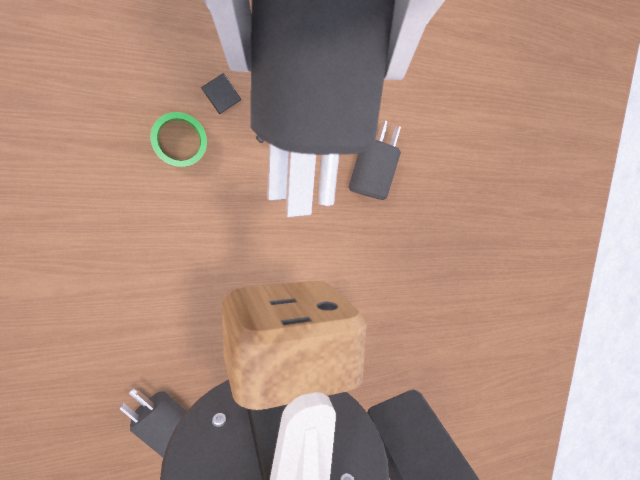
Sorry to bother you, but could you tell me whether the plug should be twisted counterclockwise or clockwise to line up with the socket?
Clockwise

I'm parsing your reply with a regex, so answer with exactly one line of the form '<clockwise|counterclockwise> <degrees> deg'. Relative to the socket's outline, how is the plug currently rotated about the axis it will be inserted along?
counterclockwise 8 deg

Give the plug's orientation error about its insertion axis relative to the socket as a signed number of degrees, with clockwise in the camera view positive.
-8°

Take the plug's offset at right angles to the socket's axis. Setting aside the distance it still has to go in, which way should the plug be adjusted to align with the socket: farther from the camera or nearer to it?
Nearer

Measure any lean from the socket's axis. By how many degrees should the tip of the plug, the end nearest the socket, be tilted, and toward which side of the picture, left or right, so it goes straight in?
3° to the right

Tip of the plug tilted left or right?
Left

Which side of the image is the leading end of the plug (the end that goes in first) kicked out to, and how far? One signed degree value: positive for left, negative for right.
3°

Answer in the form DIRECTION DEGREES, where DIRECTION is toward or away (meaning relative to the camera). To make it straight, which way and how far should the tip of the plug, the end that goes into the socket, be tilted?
toward 10

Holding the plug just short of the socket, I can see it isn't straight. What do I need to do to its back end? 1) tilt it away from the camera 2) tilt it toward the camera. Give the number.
1

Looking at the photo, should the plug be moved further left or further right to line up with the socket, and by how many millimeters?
Further right, 1.2 mm

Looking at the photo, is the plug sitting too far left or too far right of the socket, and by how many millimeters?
Too far left, 1.2 mm
